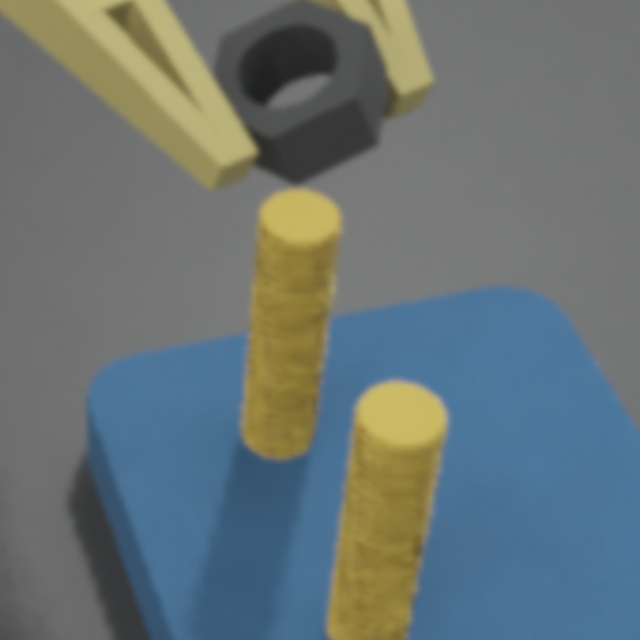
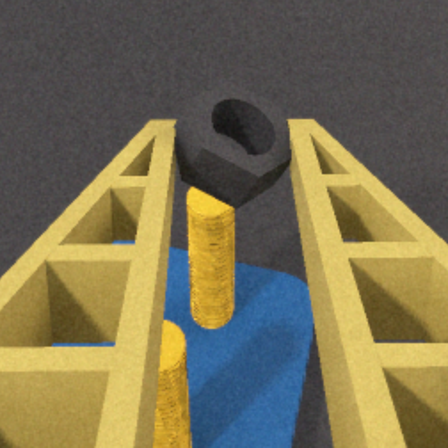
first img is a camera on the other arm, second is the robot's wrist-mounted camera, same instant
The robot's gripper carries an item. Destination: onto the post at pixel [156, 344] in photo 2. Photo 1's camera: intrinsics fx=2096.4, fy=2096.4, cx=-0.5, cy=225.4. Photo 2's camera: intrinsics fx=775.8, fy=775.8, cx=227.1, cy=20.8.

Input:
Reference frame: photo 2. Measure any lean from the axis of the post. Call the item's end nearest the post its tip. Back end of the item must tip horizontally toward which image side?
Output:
Left
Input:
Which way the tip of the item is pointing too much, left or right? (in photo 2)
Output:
It points too much to the left.
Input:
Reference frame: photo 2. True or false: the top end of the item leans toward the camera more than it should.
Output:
True
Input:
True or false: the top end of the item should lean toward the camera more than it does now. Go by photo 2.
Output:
False
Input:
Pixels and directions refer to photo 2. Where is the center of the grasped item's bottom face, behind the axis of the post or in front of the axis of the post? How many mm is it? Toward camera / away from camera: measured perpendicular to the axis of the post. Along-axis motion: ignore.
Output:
15.3 mm behind
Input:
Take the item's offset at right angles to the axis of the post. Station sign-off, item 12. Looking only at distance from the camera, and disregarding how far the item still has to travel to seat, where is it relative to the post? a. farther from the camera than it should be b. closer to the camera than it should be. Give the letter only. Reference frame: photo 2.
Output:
a
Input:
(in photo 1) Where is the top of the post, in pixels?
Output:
[300, 215]
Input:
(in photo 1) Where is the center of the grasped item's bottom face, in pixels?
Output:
[310, 116]
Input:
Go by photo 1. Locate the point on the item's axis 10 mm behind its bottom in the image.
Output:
[287, 66]
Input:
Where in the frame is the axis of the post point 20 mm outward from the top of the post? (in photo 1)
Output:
[311, 108]
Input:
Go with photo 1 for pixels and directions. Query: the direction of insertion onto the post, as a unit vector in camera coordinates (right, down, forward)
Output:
[0.02, 0.73, 0.68]
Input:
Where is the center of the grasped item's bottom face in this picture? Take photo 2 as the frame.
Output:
[221, 159]
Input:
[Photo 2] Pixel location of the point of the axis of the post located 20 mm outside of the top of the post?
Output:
[151, 283]
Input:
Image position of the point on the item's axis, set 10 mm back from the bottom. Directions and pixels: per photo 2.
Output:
[243, 126]
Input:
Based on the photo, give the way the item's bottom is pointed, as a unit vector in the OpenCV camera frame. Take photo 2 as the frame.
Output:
[-0.40, 0.70, 0.59]
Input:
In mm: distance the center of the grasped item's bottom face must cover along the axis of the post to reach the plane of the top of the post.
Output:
35.7 mm
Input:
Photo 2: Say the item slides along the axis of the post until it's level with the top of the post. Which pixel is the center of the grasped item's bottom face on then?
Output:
[221, 274]
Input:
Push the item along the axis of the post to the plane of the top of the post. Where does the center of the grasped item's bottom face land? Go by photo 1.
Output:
[289, 316]
